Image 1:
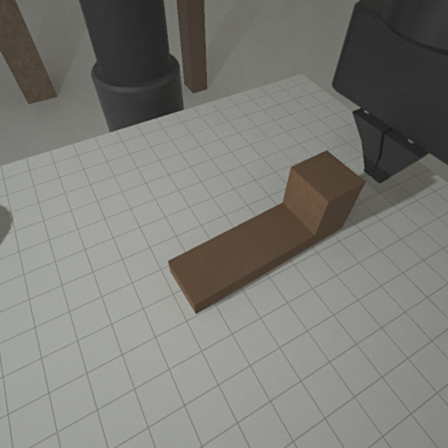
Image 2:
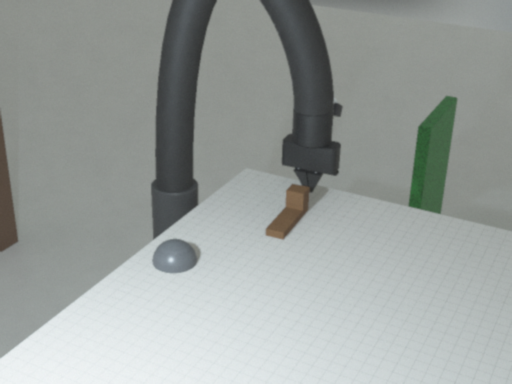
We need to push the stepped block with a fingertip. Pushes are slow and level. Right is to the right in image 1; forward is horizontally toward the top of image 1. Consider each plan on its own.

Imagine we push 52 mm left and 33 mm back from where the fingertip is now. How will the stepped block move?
It slides along with almost no turn.

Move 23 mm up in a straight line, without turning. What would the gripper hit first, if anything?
Nothing

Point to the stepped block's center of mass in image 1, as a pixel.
(283, 224)

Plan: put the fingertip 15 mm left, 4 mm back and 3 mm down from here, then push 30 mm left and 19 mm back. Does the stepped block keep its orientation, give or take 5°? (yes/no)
yes

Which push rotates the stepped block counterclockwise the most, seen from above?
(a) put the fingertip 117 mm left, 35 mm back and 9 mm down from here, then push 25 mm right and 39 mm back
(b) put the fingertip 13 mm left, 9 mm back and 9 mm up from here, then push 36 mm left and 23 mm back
(a)

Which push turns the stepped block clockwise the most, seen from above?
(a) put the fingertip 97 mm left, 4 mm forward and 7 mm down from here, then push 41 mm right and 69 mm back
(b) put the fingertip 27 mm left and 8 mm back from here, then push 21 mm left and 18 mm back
(a)

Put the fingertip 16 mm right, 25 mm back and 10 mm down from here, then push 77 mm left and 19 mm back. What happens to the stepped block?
It slides along with almost no turn.

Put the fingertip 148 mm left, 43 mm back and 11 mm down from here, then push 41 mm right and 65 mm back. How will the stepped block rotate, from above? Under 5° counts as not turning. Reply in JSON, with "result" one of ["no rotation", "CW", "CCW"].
{"result": "CCW"}

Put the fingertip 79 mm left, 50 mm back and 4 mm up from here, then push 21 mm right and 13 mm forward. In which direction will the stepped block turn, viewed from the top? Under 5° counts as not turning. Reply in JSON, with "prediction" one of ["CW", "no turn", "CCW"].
{"prediction": "no turn"}
